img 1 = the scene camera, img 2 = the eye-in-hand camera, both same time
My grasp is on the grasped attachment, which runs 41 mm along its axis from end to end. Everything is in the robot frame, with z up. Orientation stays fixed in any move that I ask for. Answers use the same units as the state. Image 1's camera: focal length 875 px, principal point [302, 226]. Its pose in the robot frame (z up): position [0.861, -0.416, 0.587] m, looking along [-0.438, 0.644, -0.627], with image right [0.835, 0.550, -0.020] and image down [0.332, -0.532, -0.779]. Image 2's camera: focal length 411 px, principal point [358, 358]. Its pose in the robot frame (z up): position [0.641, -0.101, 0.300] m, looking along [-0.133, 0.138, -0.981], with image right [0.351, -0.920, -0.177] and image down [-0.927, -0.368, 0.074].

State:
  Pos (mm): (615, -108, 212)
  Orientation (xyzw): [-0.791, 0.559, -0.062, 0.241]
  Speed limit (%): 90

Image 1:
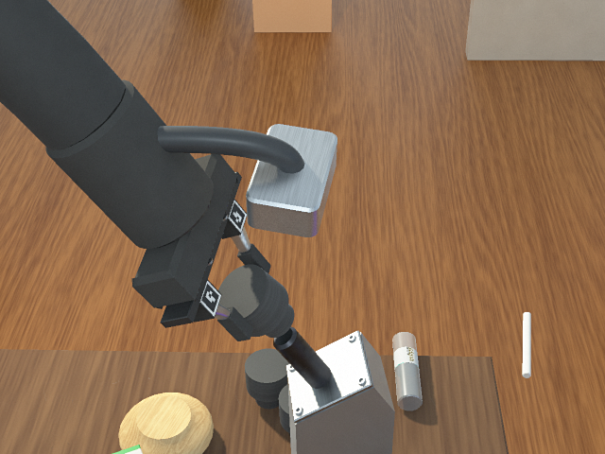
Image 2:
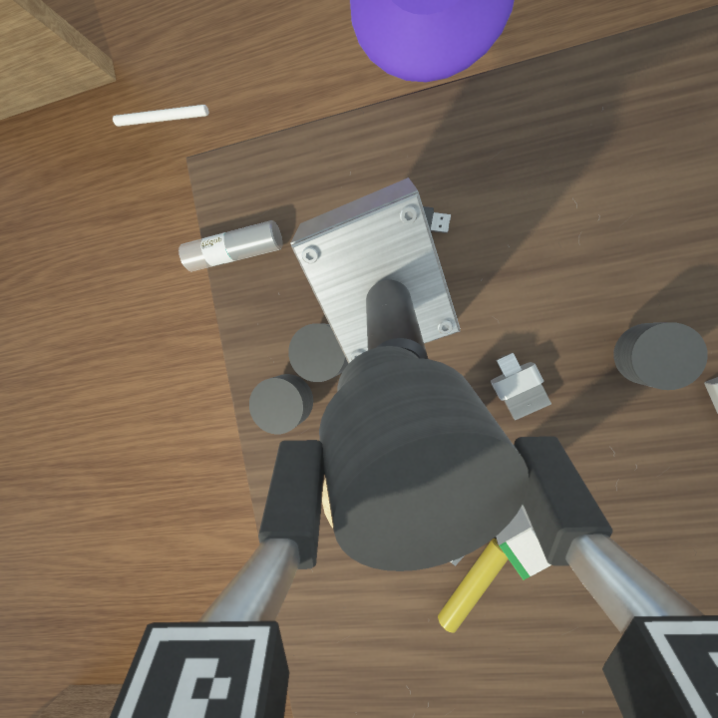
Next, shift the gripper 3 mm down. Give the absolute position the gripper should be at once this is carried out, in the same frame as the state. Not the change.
(615, -108, 209)
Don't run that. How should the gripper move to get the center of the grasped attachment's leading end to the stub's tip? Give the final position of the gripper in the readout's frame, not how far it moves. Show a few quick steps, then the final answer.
Now at (615, -108, 212)
Move by (5, -2, -10)
x: 615 + 5 = 620
y: -108 - 2 = -110
z: 212 - 10 = 202
Final answer: (620, -110, 202)
